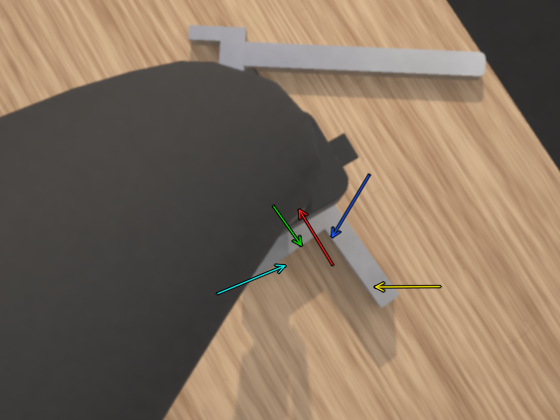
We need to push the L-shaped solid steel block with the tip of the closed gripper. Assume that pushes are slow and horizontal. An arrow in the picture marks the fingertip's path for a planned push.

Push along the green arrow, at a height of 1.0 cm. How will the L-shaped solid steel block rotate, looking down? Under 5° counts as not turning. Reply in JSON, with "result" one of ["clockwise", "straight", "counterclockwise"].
{"result": "counterclockwise"}
